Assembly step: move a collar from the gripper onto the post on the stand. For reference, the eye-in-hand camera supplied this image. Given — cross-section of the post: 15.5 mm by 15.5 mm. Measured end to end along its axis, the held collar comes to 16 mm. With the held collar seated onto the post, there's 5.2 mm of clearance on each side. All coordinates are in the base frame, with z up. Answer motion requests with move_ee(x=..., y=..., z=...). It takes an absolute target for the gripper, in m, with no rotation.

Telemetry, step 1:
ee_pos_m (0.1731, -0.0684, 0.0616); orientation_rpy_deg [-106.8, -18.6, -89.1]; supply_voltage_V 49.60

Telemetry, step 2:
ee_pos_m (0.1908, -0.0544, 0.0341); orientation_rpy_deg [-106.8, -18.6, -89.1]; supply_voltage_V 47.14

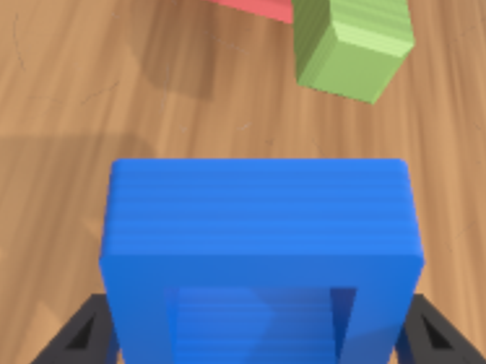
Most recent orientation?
[-106.8, -18.6, -89.1]
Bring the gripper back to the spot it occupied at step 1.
move_ee(x=0.1731, y=-0.0684, z=0.0616)
